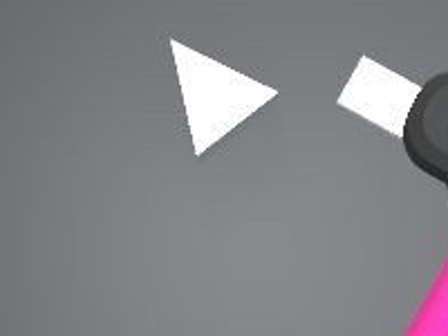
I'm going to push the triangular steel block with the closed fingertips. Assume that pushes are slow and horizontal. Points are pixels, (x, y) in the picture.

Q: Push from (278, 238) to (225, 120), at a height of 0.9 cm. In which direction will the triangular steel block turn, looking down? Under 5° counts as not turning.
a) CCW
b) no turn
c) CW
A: b

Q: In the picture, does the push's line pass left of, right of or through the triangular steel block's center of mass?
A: Through it

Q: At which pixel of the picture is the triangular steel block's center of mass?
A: (216, 101)

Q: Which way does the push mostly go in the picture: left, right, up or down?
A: up
